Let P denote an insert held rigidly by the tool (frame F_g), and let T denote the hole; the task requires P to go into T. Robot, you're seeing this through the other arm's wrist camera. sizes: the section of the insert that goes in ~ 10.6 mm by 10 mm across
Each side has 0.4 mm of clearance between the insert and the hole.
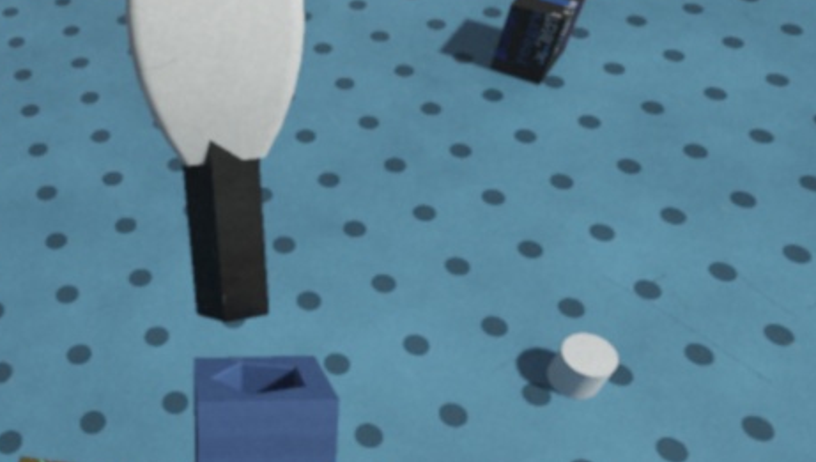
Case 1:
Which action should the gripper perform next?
Tilt the insert's rear end 5° to the right, pivoting on its leading end. Move the insert 0.3 cm to the right and 1.2 cm nearer to the camera. Then push it straight in.
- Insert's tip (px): (235, 312)
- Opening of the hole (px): (260, 376)
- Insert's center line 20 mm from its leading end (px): (224, 167)
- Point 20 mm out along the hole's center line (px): (263, 220)
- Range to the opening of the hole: 9.6 cm
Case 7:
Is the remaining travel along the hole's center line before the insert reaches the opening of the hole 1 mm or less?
No
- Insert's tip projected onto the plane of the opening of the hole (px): (235, 348)
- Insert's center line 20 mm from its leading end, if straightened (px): (236, 167)
